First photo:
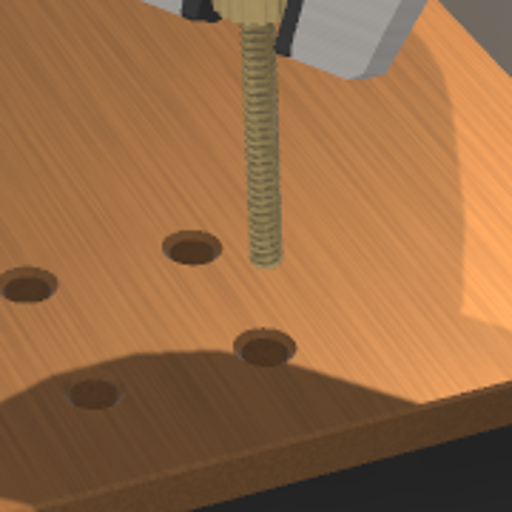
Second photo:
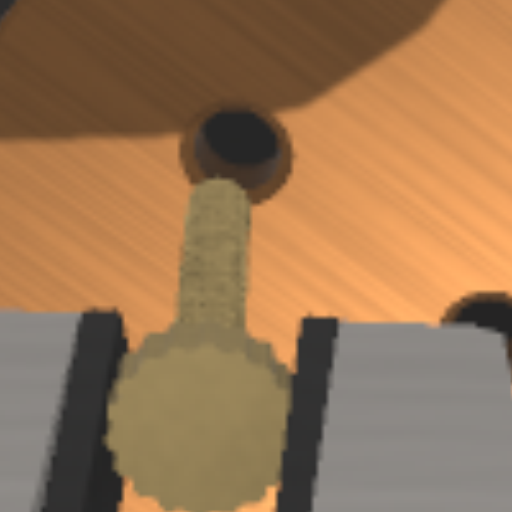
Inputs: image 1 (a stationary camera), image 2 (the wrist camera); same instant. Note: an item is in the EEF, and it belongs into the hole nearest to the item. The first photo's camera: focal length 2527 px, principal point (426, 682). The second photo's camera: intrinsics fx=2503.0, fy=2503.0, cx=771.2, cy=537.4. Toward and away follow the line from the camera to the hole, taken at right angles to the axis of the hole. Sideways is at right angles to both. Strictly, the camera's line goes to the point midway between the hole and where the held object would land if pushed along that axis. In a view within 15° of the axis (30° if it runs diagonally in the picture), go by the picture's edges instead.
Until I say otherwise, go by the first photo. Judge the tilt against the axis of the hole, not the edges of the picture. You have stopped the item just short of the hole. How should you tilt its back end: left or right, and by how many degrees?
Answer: Right, 3°
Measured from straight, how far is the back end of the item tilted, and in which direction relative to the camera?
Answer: 2°, away from the camera
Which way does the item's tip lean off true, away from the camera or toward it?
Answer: Toward
